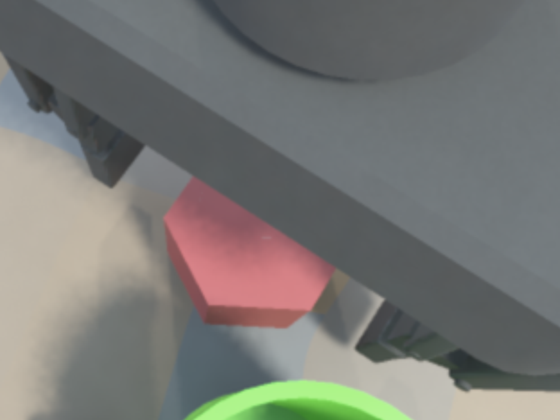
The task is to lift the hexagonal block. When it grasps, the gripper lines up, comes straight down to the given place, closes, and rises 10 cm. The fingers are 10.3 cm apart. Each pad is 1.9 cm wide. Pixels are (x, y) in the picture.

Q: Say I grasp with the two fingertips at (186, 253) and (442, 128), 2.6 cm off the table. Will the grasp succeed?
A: No.
